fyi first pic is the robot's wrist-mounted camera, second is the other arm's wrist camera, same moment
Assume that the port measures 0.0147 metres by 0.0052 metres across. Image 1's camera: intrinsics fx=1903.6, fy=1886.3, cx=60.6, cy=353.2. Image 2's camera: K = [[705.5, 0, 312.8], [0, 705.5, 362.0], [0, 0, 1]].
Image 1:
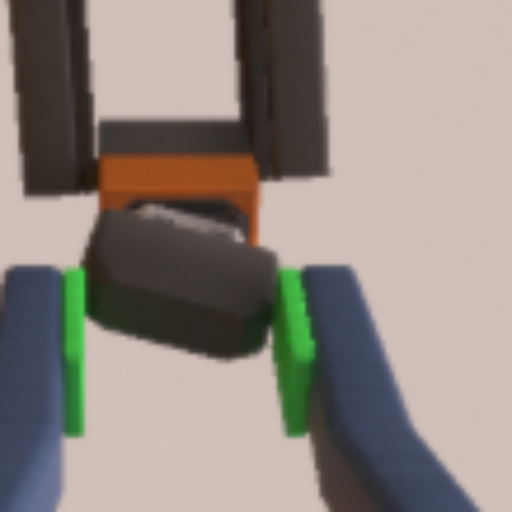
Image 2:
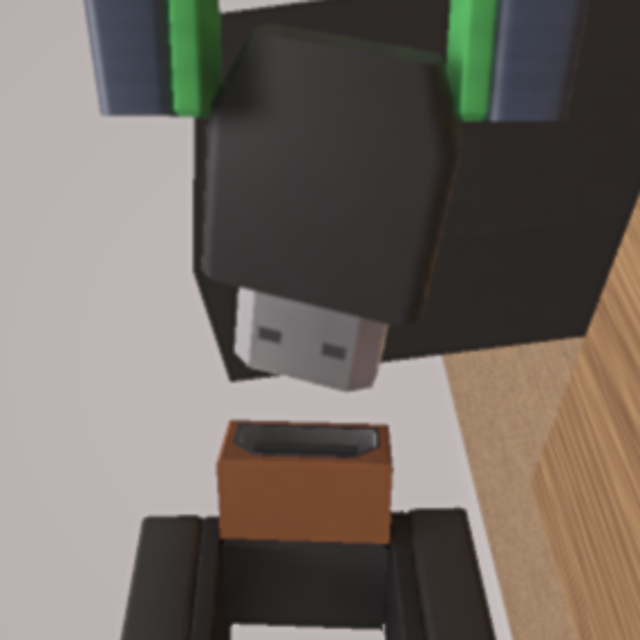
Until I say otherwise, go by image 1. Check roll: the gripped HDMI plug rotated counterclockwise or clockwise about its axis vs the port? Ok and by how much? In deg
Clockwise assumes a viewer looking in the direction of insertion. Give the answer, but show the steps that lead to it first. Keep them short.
Across its tip, its midline runs from (126, 217) to (248, 250)
Matched to the port, that would run from (124, 231) to (251, 236)
So it's rolled about 13° clockwise
Final answer: Clockwise, 13°

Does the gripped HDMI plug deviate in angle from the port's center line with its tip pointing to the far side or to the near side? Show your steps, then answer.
Tip at (187, 233)
20 mm back along its center line: (176, 290)
If it were straight, that would be at (199, 314)
The difference has a component of 25.4 px to the near side
At about 8.8 px/mm, that's 25.4 / 8.8 = 2.9 mm
Its rear end leans asin(2.9 / 20) = 8° that way, so its tip points to the far side
Final answer: Far side

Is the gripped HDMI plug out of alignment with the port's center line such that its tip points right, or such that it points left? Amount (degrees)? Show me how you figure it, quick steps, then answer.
Tip at (187, 233)
20 mm back along its center line: (176, 290)
If it were straight, that would be at (199, 314)
The difference has a component of 19.2 px left
At about 9.94 px/mm, that's 19.2 / 9.94 = 1.9 mm
Its rear end leans asin(1.9 / 20) = 5° that way, so its tip points right
Final answer: Right, 5°

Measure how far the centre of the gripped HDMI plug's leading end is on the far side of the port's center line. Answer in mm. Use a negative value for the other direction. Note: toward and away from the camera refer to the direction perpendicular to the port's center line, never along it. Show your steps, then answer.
Image 1: tip at (187, 233), port at (180, 222)
Image 2: tip at (303, 368), port at (306, 440)
Let g be the gap along the axis, d the offset away from image 1's camera, and s the offset to the right in image 1
s ≈ 0.6 mm
In image 1 it looks 1.4 mm out along the axis: 0.41 g + 0.91 d = 1.4
In image 2 it looks 7.0 mm out along the axis: 0.84 g + 0.53 d - 0.06 s = 7.0
Solving: g = 10.3 mm, d = -3.1 mm
Final answer: -3.1

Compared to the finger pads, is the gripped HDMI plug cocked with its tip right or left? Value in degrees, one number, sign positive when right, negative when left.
7
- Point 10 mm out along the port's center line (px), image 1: (185, 258)
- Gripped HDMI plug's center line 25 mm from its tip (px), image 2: (338, 106)
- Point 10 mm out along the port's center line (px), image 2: (306, 357)
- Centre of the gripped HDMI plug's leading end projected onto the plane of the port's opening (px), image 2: (303, 457)
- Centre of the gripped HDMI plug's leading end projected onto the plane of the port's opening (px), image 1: (182, 197)

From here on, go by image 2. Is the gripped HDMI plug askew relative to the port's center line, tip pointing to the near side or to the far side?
Far side

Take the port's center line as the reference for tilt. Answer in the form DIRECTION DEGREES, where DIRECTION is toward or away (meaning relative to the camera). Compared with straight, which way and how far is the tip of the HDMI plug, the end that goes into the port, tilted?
away 8
